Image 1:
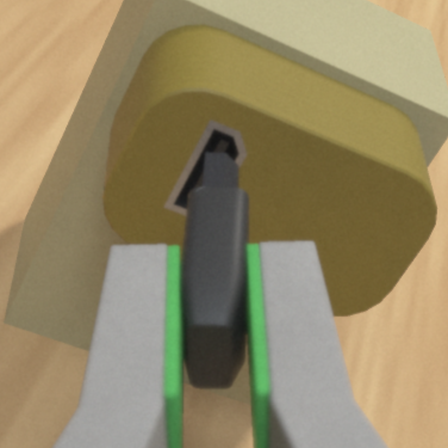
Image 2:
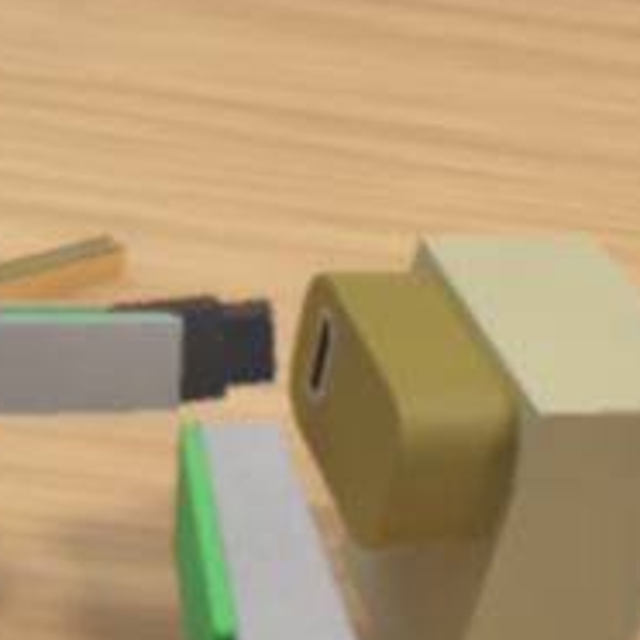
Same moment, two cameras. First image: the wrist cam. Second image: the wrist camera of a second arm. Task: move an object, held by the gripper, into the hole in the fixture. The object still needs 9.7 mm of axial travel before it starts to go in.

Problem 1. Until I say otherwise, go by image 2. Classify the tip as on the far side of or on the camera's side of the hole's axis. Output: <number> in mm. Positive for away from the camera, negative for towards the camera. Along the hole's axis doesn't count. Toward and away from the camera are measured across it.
-2.5
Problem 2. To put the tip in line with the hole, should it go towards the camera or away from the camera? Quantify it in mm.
away, 2.5 mm
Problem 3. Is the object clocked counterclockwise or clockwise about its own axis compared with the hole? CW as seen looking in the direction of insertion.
counterclockwise
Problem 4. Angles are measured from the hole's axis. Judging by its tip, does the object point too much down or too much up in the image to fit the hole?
up
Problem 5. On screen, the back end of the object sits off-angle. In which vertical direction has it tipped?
Down
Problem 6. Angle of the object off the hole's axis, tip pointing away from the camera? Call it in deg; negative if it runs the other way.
-4
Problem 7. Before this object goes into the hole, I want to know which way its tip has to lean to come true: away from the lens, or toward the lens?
Away from the lens
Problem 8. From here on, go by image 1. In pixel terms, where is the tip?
(223, 191)
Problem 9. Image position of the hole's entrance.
(208, 173)
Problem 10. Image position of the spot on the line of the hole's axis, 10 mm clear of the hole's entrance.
(208, 212)
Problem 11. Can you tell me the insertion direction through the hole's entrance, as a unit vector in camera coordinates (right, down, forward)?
[-0.05, -0.64, 0.76]
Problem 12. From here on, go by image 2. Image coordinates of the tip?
(272, 341)
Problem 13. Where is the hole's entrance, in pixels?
(321, 357)
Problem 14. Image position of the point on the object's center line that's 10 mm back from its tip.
(214, 347)
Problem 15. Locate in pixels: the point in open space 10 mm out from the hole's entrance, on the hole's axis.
(265, 358)
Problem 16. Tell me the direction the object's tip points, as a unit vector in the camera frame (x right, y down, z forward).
[0.98, -0.12, 0.16]
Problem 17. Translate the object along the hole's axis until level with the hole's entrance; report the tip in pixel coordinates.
(326, 339)
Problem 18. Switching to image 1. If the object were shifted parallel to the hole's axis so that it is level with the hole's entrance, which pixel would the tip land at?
(222, 154)
